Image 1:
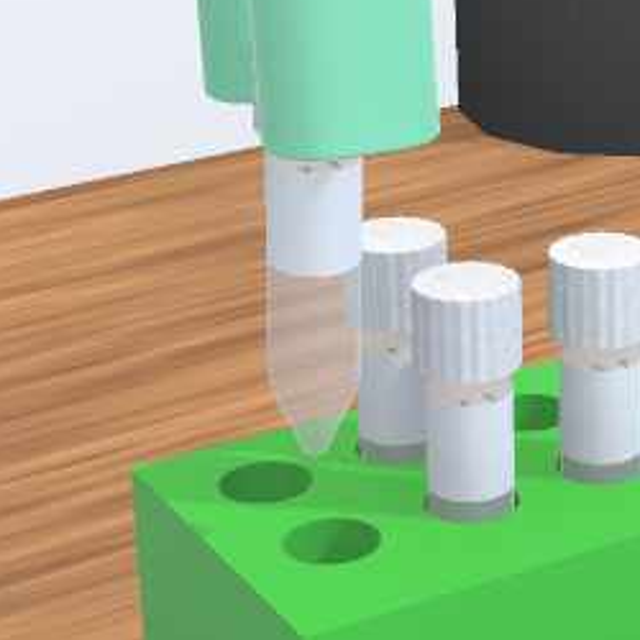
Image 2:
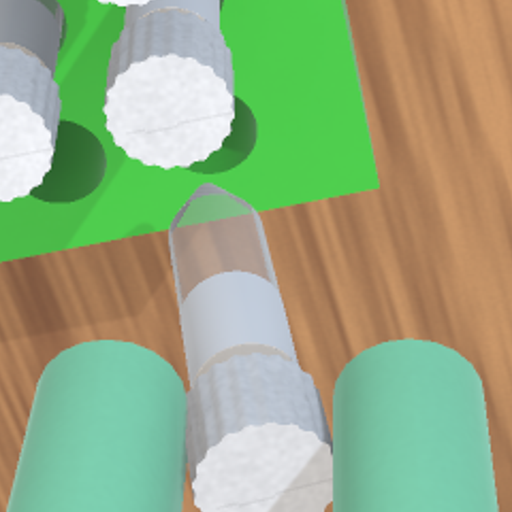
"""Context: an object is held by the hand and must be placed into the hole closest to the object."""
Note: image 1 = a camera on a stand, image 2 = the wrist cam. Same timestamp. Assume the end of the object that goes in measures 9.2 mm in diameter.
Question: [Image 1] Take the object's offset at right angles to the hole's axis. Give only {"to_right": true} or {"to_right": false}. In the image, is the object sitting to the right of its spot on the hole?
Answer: {"to_right": false}
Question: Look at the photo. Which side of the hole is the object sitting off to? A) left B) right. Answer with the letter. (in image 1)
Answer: A
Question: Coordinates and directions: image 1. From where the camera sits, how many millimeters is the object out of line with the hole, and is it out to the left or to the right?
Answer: 1.3 mm, to the left
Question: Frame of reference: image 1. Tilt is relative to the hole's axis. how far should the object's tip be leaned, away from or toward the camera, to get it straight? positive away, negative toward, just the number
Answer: -5°
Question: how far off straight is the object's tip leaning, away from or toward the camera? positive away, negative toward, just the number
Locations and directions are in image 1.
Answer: +5°
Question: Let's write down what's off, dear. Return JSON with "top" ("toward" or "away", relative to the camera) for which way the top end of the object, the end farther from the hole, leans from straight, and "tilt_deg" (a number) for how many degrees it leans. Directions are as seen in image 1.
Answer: {"top": "toward", "tilt_deg": 5}
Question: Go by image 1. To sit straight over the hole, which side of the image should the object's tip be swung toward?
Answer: Right
